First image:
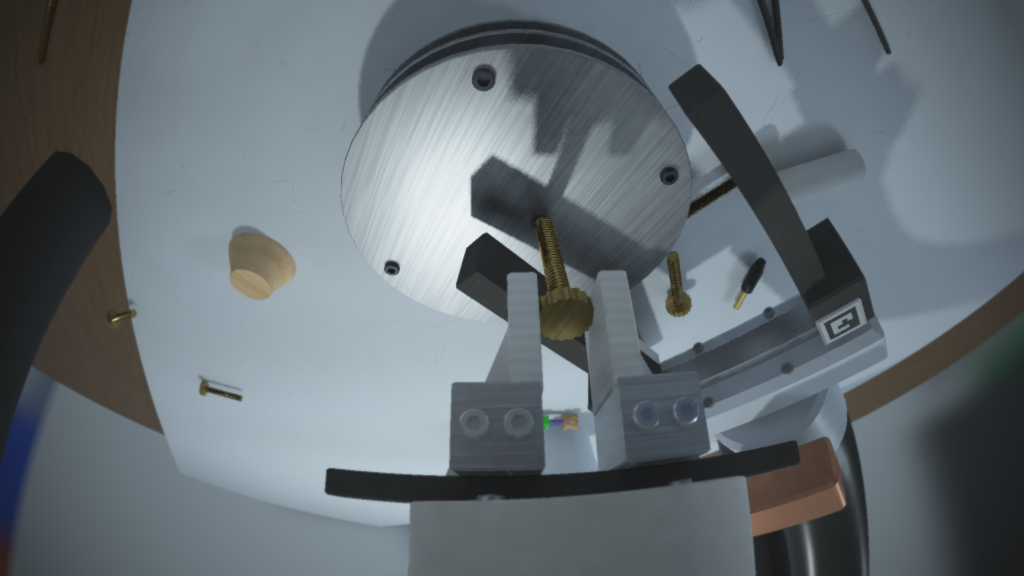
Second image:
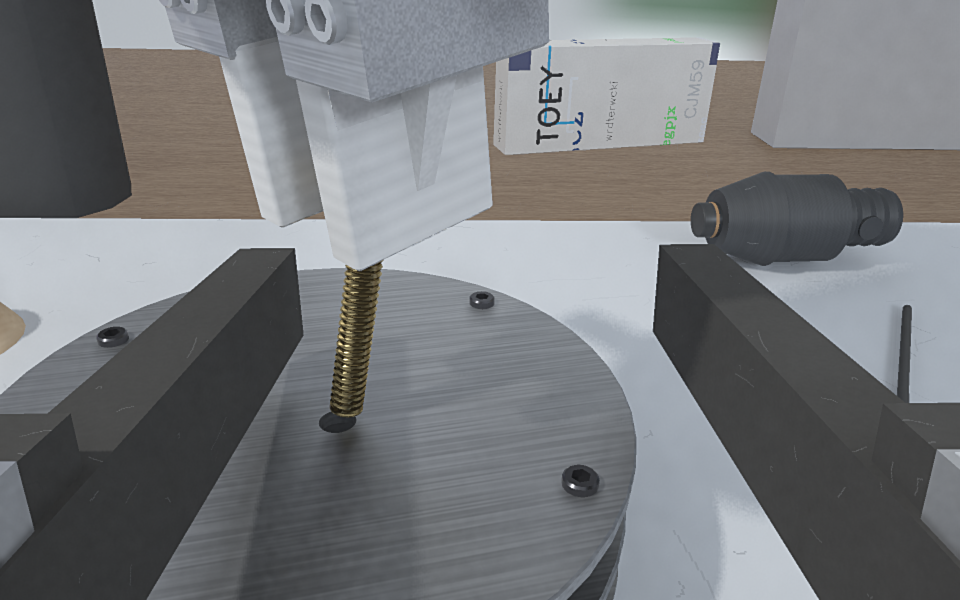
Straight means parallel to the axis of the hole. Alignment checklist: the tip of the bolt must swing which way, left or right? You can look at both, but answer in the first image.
right
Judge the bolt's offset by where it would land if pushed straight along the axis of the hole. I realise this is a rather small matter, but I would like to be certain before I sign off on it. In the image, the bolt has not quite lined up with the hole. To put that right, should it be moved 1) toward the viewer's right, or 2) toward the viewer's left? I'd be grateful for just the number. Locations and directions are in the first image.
2
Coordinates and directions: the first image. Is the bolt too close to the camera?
Yes.
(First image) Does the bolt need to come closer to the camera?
No.
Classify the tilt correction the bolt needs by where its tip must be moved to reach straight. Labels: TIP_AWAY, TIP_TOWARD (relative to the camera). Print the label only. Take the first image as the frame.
TIP_TOWARD
